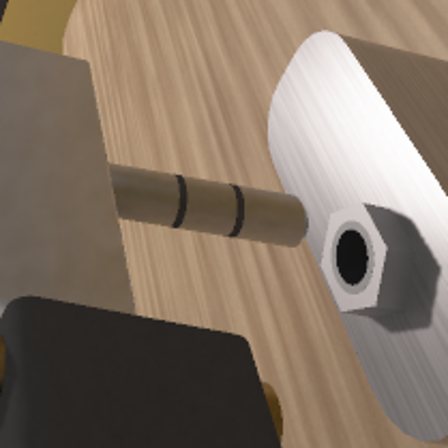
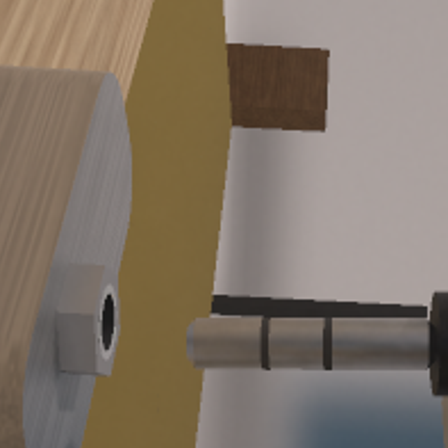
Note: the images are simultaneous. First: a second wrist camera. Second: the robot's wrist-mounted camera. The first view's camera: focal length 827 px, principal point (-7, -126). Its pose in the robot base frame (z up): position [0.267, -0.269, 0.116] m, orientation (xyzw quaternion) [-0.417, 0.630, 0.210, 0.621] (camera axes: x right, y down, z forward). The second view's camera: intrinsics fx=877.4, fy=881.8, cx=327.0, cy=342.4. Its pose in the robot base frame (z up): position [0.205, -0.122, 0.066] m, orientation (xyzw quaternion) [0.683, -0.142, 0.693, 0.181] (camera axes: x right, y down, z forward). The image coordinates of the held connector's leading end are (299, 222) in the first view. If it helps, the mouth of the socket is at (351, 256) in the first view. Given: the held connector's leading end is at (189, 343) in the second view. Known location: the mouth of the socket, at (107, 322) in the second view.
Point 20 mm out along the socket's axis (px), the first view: (212, 227)
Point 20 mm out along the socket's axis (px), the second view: (276, 330)
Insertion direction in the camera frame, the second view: [-1.00, -0.05, -0.03]
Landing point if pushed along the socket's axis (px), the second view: (112, 339)
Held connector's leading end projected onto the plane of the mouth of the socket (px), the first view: (364, 236)
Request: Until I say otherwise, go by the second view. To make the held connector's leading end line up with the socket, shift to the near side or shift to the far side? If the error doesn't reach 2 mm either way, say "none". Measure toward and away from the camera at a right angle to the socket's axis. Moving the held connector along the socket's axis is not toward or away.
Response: Near side
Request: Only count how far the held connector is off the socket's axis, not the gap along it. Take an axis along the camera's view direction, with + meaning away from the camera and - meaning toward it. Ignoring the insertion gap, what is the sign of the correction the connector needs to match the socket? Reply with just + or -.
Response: -
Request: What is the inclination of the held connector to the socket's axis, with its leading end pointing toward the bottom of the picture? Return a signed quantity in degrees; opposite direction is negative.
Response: 3
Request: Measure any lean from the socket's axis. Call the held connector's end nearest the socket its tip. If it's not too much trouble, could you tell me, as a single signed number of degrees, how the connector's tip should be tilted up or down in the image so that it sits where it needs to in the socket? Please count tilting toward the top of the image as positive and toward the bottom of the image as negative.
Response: +3°
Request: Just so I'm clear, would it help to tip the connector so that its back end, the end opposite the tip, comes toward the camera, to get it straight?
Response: No
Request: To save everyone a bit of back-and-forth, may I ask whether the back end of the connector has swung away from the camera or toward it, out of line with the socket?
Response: Toward
